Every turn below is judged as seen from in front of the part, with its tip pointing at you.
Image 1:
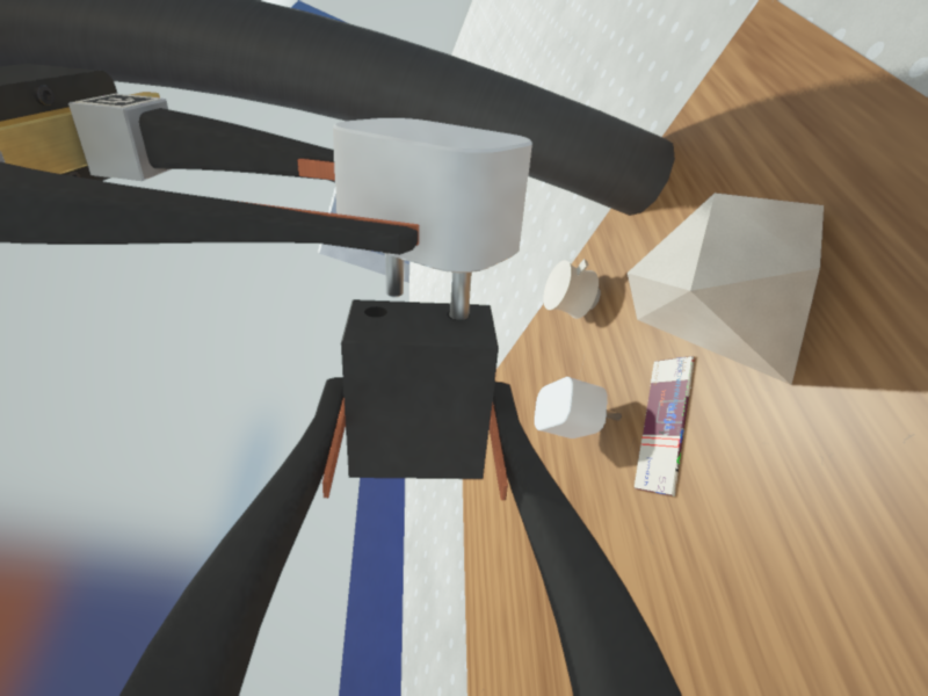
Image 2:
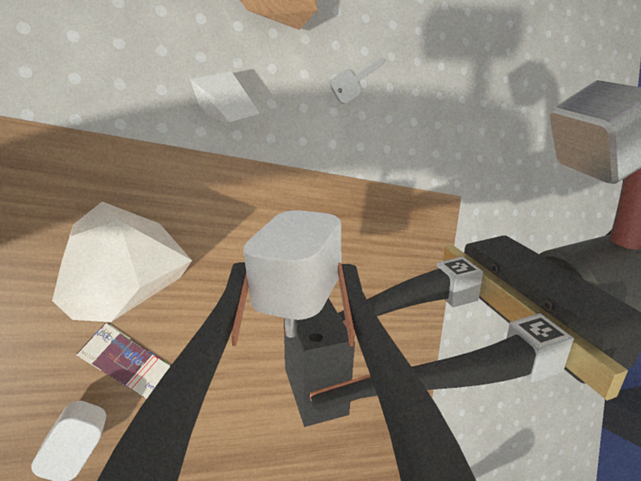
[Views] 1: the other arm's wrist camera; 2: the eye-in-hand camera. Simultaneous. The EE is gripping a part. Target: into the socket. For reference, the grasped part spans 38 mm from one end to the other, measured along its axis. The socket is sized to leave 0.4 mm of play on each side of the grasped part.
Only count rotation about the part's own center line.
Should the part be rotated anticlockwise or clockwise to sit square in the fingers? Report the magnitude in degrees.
22° clockwise
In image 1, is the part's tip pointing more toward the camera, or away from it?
Away
